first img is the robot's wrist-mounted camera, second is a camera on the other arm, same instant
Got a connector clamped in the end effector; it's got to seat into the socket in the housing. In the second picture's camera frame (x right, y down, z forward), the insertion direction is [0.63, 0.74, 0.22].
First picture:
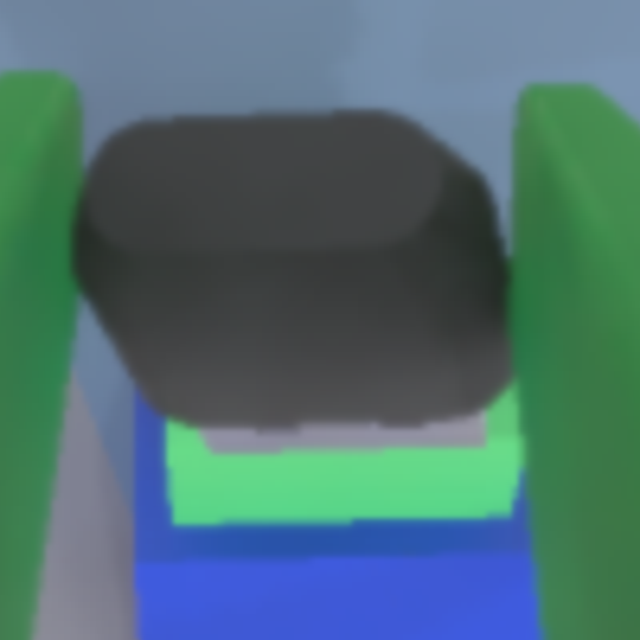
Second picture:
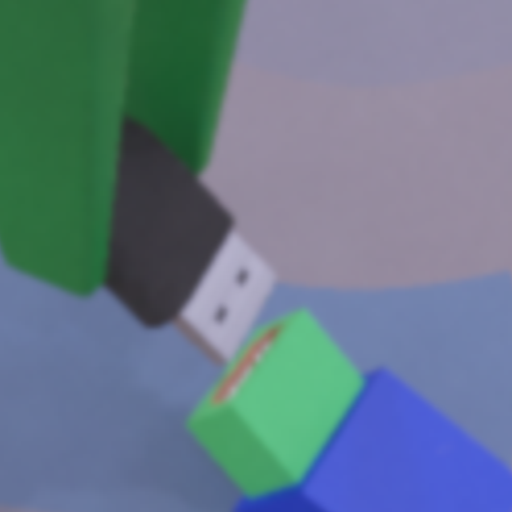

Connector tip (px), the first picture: (349, 409)
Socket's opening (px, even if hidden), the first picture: (344, 358)
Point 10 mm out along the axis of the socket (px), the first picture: (349, 284)
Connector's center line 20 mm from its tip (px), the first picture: (297, 271)
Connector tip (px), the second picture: (243, 324)
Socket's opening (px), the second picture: (245, 365)
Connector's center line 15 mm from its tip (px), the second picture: (159, 239)
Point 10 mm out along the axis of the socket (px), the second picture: (193, 304)
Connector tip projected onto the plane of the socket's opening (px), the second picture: (269, 354)
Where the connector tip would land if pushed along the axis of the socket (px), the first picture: (347, 443)

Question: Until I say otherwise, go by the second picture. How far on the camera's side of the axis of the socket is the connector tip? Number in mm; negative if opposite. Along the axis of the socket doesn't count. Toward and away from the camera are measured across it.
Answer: 3.6

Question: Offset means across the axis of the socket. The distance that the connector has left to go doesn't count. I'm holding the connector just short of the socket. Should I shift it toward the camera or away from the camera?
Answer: I should shift it away from the camera.

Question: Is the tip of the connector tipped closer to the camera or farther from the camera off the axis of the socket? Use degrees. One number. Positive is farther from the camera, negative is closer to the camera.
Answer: 7.2

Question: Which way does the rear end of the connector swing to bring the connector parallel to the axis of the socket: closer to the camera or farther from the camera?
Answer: Farther

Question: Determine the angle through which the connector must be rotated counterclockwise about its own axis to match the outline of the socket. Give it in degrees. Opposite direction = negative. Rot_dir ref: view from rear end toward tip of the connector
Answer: 2.2

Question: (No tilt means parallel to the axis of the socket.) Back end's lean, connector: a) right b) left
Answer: b

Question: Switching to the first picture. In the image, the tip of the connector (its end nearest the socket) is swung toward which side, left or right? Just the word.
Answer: right

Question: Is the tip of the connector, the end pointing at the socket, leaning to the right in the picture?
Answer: Yes
